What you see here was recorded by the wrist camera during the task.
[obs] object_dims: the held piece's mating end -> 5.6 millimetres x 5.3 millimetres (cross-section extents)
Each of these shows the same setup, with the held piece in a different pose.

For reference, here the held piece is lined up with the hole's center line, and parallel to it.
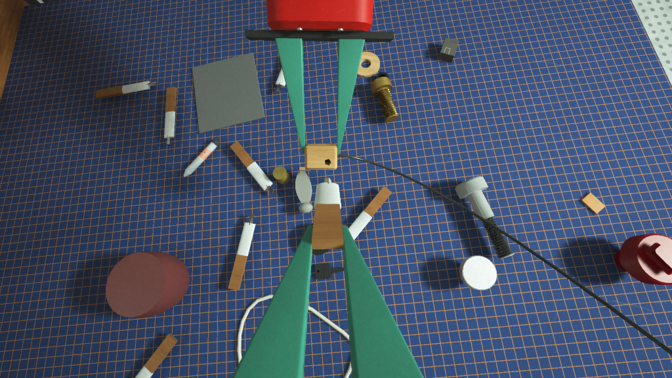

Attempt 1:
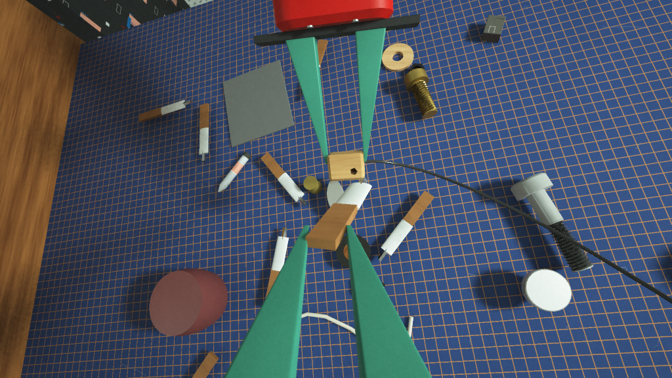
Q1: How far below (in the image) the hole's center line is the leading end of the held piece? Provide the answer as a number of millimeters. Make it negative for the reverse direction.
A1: -2.0

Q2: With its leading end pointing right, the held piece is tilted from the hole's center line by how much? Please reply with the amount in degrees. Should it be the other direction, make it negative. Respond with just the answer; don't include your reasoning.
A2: 10

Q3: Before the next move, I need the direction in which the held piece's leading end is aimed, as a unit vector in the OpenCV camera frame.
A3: [0.28, -0.30, 0.91]

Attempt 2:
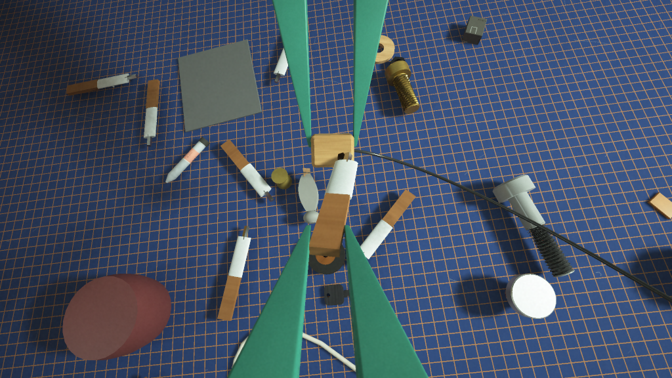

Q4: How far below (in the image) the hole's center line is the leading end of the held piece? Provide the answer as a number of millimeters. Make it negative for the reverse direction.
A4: -1.5

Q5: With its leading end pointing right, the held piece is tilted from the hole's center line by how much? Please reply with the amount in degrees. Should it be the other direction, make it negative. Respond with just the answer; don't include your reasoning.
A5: 10

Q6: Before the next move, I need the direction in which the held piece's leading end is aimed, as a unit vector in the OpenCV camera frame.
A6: [0.14, -0.52, 0.84]

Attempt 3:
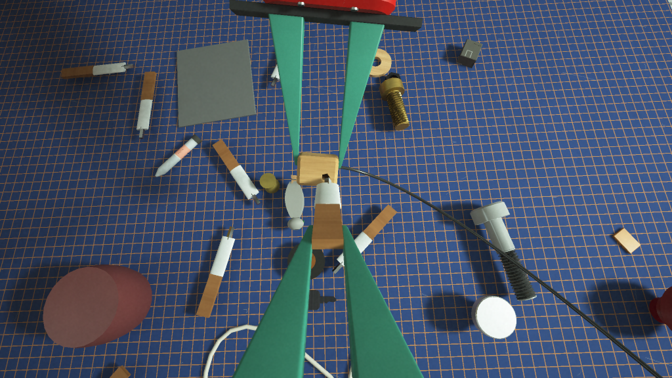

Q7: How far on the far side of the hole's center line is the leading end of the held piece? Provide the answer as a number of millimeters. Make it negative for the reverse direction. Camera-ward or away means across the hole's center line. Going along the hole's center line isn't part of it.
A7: 1.6

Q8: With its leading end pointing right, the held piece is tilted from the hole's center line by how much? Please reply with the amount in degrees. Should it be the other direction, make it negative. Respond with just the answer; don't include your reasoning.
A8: 0

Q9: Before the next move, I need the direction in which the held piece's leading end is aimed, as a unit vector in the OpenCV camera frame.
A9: [-0.03, -0.30, 0.95]

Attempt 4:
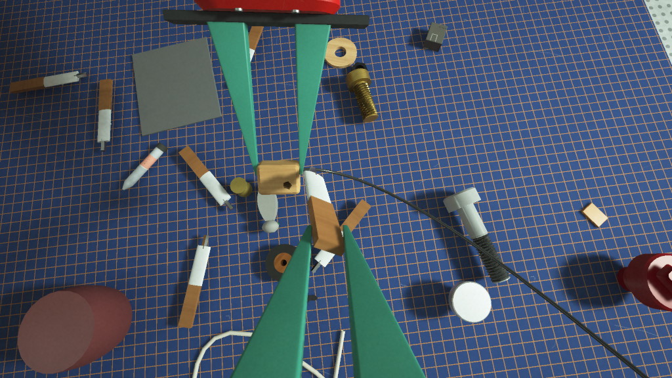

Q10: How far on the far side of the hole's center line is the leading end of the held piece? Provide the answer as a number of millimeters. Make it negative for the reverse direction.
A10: -14.3

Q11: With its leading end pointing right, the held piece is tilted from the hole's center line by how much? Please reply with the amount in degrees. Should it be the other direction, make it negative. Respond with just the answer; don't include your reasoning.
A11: -4

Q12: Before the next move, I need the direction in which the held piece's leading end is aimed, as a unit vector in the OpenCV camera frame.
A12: [-0.15, -0.40, 0.91]

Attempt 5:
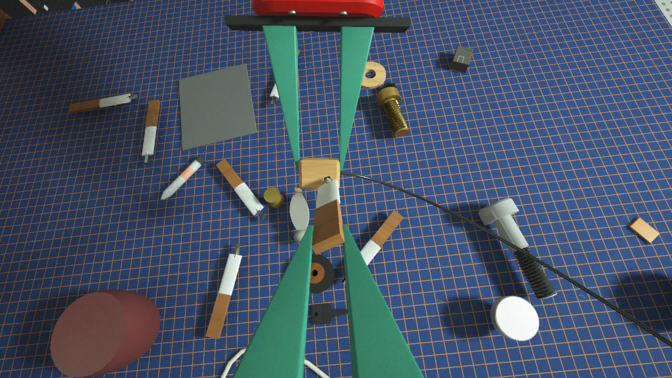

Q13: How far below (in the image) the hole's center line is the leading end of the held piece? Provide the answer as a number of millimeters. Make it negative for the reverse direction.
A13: -0.2

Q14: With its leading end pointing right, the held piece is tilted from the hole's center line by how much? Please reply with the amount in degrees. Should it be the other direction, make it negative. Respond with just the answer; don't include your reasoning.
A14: 0

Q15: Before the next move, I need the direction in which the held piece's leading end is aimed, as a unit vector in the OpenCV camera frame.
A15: [-0.03, -0.30, 0.95]
